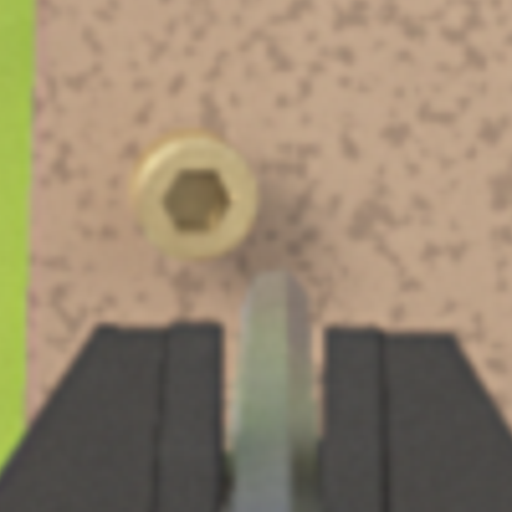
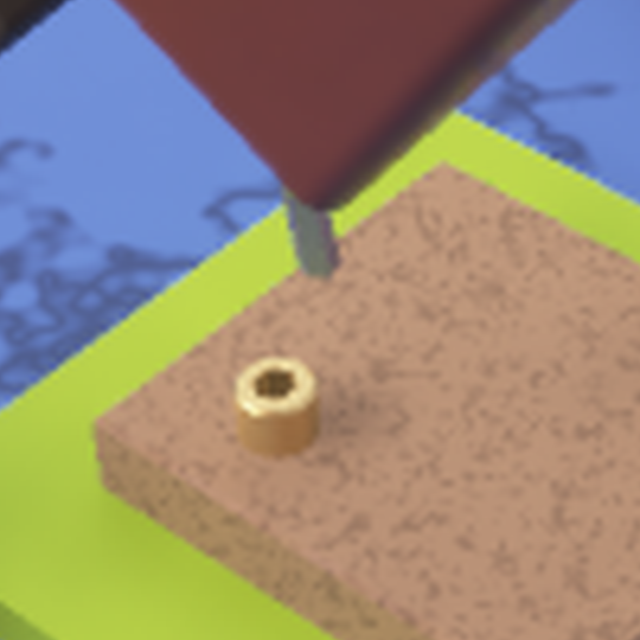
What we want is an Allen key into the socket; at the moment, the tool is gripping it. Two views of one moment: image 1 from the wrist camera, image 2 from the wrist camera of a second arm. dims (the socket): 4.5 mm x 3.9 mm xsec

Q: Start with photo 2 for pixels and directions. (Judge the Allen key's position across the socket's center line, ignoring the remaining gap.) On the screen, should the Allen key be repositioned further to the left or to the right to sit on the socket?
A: It should be repositioned further to the left.
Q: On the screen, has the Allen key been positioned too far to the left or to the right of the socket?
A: It has been positioned too far to the right.
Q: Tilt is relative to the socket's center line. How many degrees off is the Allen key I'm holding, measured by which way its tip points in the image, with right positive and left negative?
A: 7°
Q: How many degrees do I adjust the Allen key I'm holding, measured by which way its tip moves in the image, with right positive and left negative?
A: -7°
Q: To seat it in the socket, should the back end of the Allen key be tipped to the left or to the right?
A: right
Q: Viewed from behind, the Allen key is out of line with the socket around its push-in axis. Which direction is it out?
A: Counterclockwise
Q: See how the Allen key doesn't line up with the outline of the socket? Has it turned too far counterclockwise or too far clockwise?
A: counterclockwise
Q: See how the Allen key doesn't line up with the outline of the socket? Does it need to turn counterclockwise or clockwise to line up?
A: clockwise
